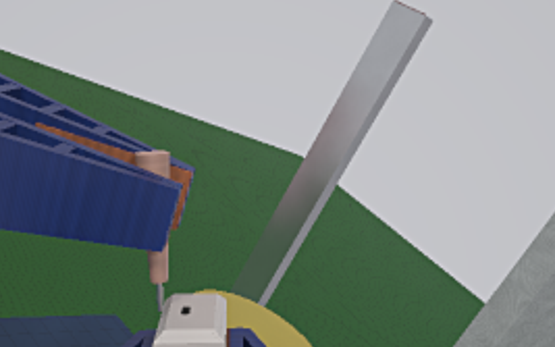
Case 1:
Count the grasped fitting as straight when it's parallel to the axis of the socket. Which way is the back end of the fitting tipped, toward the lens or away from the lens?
Away from the lens

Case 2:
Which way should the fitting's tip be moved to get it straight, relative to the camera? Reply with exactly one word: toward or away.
away

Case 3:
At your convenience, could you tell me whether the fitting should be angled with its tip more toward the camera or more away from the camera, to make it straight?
Away

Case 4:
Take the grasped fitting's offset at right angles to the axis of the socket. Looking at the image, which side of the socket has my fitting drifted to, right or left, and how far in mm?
Left, 5.4 mm

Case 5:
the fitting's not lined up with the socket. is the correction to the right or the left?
to the right
